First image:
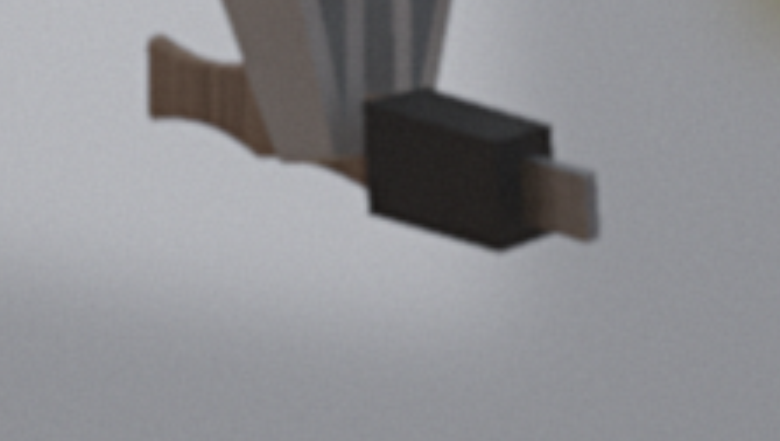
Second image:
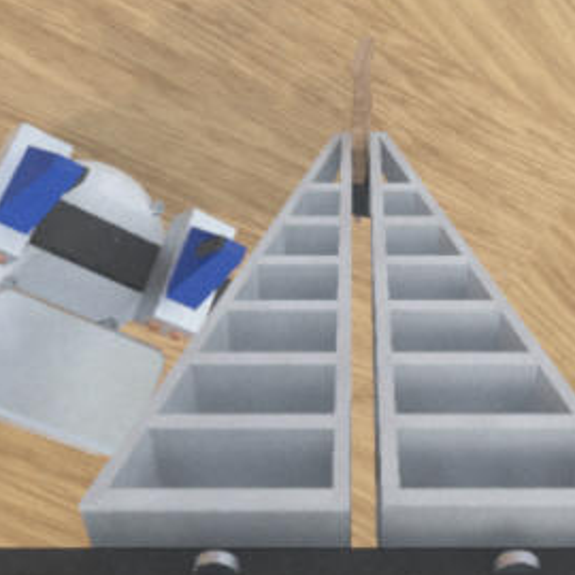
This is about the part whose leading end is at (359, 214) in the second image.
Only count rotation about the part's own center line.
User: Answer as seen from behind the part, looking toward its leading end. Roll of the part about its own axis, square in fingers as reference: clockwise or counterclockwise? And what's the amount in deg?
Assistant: 12° clockwise

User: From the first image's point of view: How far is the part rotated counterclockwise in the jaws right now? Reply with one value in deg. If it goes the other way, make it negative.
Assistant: 12

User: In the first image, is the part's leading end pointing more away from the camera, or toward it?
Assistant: Toward
